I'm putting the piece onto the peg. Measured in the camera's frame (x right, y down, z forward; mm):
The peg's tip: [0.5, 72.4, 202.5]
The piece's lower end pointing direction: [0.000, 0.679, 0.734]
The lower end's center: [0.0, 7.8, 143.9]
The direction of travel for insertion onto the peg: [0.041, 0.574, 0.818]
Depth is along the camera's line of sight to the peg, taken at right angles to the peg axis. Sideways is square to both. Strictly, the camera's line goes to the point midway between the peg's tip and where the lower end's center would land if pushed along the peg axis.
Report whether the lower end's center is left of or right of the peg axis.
right
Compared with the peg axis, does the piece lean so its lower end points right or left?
left
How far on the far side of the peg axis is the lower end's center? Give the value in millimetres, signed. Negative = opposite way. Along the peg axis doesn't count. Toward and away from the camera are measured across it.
18.8
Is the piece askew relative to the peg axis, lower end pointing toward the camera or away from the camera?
toward
